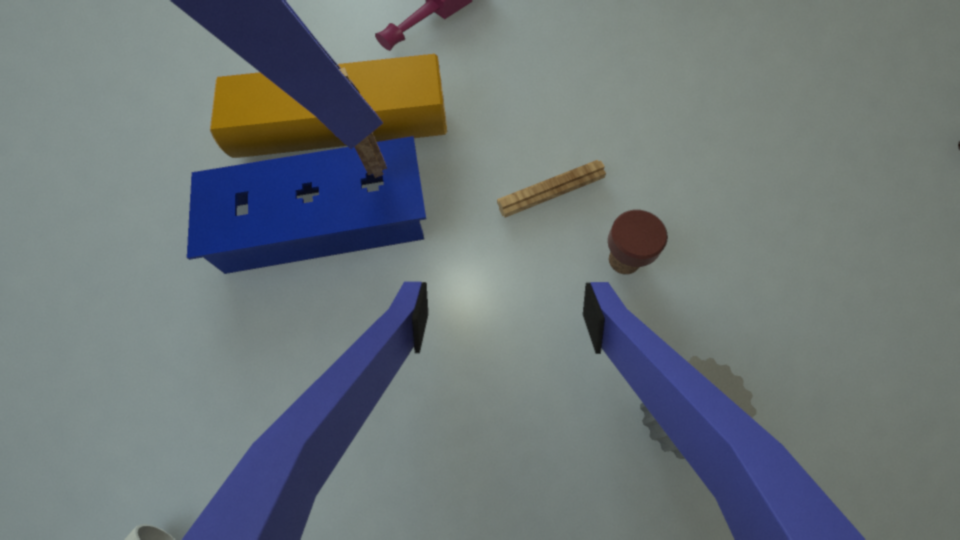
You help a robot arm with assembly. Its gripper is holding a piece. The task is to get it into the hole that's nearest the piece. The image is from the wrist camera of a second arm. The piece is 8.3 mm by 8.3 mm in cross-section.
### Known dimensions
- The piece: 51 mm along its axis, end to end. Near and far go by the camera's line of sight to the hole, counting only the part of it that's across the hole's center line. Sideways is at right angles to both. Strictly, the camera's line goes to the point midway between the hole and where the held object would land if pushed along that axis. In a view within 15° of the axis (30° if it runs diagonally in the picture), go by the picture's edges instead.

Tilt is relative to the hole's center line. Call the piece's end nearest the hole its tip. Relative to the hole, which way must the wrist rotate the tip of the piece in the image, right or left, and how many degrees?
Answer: Left, 2 degrees

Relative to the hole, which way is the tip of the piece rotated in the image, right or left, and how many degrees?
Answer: Right, 2 degrees

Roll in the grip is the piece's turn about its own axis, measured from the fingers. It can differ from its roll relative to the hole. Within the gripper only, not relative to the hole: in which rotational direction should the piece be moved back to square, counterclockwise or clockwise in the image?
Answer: Counterclockwise

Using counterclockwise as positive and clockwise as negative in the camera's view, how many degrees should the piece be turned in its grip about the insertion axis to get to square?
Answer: +12°

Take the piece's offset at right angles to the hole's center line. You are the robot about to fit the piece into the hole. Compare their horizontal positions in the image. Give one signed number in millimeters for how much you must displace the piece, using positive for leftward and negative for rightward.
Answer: +3.8 mm

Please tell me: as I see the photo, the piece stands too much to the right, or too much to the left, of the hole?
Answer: Too much to the right

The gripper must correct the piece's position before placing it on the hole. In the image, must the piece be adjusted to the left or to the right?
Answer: To the left

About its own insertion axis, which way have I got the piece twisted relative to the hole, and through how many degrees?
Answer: Counterclockwise, through 10 degrees.

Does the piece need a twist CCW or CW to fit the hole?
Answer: It needs a 10° twist CW.

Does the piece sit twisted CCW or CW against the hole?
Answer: It sits twisted 10° CCW.

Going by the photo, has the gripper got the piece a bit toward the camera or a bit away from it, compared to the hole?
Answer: A bit away from the camera, 2.3 mm.

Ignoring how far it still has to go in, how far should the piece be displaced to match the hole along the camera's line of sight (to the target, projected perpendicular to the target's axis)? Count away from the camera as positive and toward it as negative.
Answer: -2.3 mm

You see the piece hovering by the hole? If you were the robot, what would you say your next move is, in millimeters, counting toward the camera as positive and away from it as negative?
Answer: +2.3 mm
